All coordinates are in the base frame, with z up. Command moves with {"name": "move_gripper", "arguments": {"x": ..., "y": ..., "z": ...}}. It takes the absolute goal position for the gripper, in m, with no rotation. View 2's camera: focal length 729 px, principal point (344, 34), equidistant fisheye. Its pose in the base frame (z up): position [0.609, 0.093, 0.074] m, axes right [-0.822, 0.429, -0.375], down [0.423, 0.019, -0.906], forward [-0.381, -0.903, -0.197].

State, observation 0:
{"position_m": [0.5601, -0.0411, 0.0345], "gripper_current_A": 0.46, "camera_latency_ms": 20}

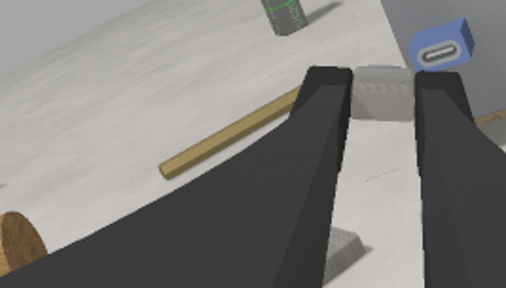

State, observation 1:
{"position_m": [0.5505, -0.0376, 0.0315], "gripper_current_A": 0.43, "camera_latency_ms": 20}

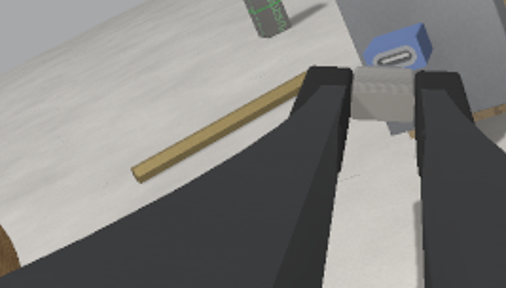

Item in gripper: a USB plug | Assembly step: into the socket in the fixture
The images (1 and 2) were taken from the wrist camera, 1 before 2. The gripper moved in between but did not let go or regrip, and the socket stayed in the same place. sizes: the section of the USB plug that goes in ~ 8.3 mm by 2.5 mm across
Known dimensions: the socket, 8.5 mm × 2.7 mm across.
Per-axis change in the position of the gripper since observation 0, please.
[-0.0096, 0.0035, -0.0030]

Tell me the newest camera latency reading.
20 ms

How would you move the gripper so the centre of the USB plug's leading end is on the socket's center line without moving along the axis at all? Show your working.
Now at [0.5505, -0.0376, 0.0315]
Move by [-0.0005, 0.0004, -0.0005]
x: 0.5505 - 0.0005 = 0.5500
y: -0.0376 + 0.0004 = -0.0372
z: 0.0315 - 0.0005 = 0.0310
Answer: {"name": "move_gripper", "arguments": {"x": 0.5500, "y": -0.0372, "z": 0.0310}}
